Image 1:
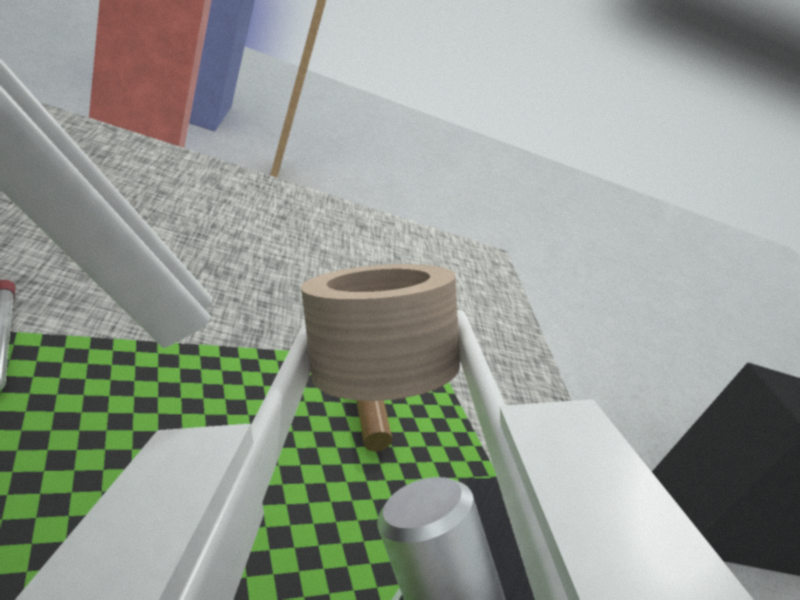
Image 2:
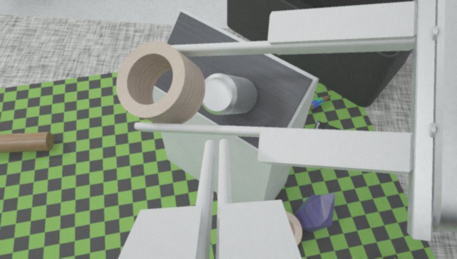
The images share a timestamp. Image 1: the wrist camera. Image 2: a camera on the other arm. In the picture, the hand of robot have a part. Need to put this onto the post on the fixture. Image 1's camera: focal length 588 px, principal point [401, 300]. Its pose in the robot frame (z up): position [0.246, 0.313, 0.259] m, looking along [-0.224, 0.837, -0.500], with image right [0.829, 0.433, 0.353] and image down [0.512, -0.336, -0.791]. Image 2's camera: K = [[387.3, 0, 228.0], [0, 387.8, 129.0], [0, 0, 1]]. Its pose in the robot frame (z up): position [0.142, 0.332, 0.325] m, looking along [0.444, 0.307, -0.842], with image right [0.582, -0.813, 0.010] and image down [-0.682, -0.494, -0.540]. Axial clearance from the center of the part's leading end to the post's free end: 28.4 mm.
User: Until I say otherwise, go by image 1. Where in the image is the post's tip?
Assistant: [422, 501]

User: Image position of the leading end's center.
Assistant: [386, 370]

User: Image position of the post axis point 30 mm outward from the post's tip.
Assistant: [381, 380]

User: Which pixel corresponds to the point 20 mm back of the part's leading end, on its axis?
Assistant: [379, 285]

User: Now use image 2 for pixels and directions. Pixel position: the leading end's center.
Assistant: [173, 91]

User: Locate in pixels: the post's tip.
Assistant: [216, 94]

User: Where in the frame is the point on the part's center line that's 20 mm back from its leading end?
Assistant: [151, 79]

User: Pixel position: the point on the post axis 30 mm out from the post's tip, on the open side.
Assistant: [190, 92]

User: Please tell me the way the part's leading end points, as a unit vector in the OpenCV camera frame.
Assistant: [0.35, 0.17, 0.92]

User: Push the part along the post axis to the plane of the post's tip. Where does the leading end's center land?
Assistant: [200, 93]

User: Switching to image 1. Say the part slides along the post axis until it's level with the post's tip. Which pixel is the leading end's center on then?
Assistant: [422, 477]

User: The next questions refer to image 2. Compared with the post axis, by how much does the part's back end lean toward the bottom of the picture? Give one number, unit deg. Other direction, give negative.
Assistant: -13.2

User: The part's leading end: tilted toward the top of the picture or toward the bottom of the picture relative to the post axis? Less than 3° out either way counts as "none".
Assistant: down

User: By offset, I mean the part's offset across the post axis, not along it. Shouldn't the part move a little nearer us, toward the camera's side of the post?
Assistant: Yes

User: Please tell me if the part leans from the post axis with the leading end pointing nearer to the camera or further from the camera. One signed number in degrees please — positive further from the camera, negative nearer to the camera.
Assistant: 0.6

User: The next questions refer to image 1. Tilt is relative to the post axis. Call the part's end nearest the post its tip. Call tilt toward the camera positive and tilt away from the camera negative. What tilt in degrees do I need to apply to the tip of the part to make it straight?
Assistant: +3.0°
